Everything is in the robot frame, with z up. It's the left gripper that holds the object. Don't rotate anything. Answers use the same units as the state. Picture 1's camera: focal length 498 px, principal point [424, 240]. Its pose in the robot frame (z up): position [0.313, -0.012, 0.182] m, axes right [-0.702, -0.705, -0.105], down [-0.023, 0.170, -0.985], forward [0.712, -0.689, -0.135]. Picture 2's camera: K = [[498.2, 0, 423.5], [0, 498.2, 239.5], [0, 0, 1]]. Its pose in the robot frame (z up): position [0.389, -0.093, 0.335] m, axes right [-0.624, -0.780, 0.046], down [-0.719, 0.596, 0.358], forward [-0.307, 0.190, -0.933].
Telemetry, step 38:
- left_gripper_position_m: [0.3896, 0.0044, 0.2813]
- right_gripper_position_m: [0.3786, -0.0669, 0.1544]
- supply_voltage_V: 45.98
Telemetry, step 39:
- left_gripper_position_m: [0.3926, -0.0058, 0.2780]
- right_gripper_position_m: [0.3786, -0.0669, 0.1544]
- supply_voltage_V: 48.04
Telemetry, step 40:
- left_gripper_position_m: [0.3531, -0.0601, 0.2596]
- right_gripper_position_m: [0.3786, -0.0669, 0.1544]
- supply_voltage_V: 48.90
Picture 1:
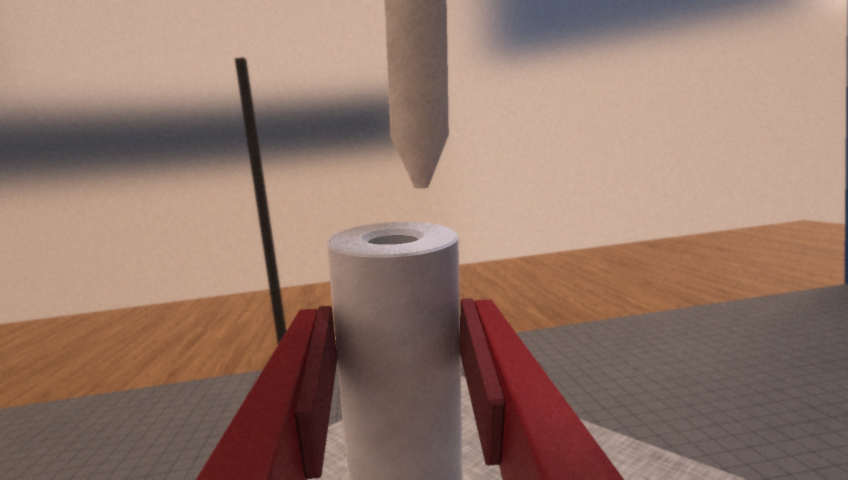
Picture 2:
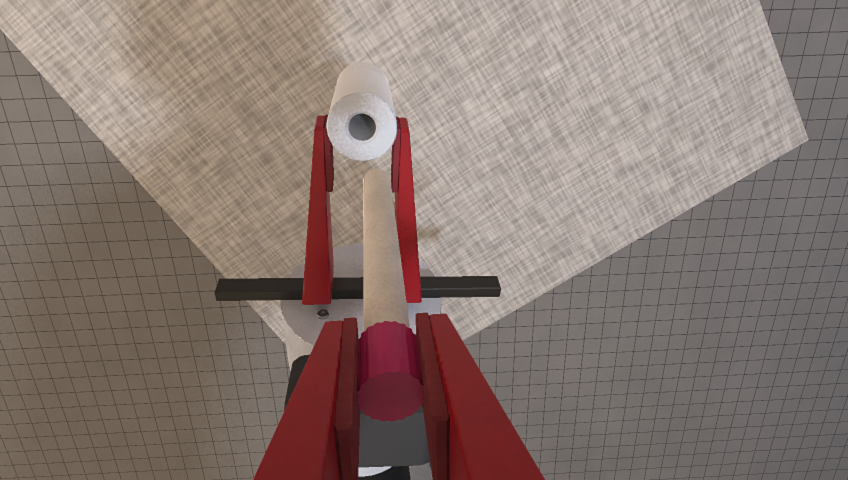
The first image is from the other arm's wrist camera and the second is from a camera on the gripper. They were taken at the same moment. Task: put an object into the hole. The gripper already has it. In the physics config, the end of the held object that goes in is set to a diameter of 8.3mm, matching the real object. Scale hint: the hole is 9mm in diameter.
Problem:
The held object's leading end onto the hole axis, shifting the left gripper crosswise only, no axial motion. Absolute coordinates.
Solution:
[0.3646, -0.0642, 0.2614]

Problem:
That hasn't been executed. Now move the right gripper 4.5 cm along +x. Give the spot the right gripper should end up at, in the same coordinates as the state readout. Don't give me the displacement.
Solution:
[0.4236, -0.0669, 0.1544]
